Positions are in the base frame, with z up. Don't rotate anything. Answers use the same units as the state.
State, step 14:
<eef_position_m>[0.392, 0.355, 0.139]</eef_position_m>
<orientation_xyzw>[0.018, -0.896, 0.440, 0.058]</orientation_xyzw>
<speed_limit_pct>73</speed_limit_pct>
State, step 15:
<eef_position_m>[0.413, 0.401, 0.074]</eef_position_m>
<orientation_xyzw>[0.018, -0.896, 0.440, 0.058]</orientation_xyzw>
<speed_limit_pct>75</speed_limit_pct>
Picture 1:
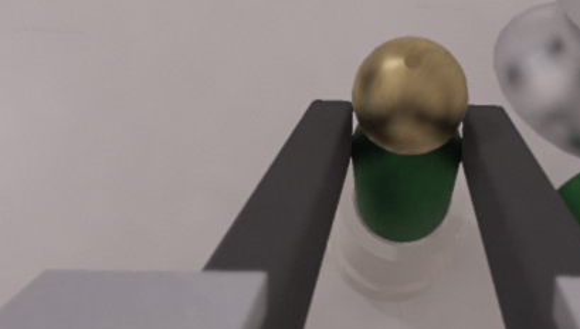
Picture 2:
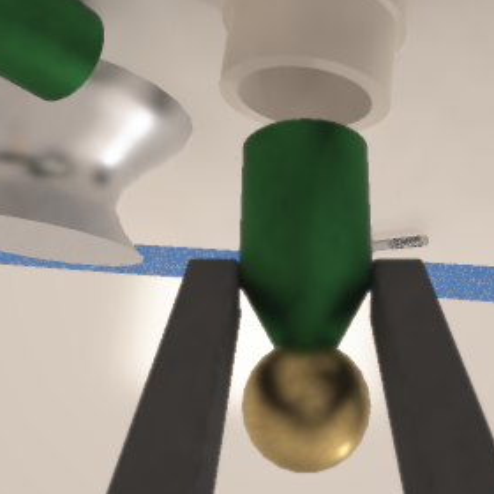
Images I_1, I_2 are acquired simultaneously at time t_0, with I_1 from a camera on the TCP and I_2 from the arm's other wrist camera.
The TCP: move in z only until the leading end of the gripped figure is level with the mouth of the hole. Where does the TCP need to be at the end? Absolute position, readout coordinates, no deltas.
[0.413, 0.401, 0.060]
